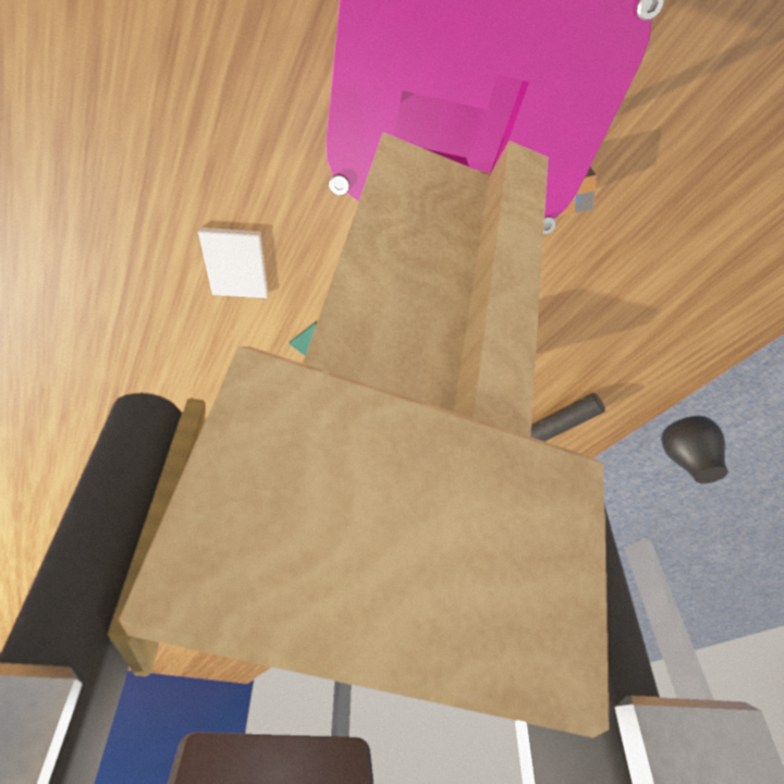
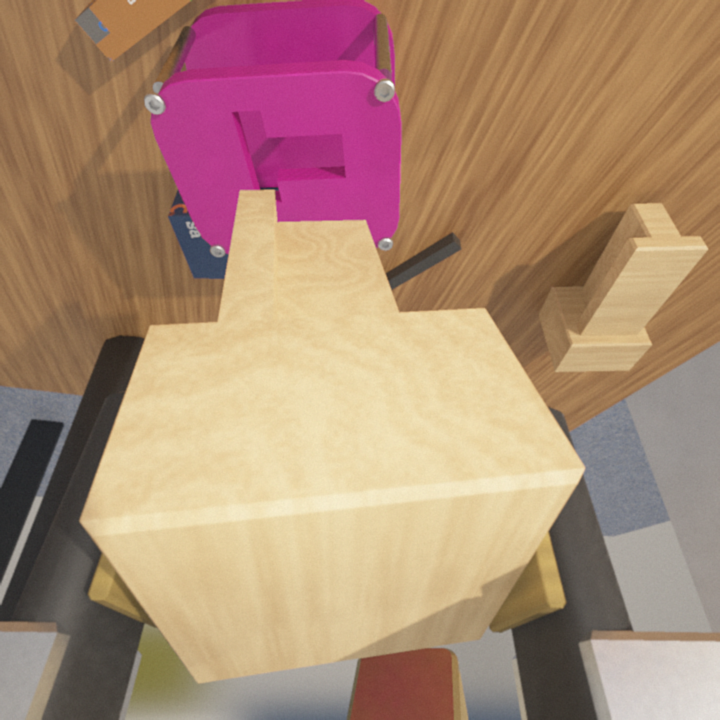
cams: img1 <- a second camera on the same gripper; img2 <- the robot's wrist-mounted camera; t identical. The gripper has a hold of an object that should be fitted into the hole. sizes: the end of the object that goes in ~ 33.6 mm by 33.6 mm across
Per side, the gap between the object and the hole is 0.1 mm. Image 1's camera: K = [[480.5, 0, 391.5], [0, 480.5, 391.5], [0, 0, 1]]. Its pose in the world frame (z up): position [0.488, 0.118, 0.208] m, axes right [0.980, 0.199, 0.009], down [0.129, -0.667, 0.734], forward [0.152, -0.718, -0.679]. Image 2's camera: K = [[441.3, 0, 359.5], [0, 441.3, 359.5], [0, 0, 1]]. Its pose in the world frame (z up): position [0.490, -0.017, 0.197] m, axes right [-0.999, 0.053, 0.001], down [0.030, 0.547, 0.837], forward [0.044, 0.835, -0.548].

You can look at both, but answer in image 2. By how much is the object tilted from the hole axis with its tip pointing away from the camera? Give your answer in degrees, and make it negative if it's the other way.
17
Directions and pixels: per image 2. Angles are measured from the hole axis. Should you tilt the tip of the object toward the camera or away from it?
toward
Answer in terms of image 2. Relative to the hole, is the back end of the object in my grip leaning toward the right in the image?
Yes
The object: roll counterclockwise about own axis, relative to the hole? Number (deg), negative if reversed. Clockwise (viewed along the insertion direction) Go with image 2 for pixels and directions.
-6
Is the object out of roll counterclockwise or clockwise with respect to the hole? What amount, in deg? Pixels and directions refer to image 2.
clockwise, 6 degrees
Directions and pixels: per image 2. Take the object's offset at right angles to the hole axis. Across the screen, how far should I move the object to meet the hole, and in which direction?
7 mm to the left
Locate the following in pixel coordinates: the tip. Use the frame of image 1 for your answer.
(443, 187)
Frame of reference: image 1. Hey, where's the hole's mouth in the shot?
(452, 133)
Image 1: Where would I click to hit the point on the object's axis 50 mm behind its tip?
(403, 366)
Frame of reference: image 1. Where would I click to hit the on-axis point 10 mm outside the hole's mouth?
(455, 147)
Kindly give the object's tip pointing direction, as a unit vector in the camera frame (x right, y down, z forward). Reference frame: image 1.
[0.20, -0.85, 0.48]
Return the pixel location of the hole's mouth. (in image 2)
(294, 159)
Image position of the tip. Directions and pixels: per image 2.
(307, 246)
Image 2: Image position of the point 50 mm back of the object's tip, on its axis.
(319, 355)
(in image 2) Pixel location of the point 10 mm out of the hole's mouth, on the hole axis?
(292, 177)
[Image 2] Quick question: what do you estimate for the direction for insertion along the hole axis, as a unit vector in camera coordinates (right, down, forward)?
[0.00, -0.84, 0.55]
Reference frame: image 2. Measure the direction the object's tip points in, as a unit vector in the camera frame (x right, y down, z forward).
[-0.14, -0.65, 0.75]
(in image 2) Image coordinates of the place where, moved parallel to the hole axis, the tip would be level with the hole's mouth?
(314, 162)
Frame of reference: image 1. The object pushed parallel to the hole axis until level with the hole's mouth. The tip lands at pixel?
(431, 124)
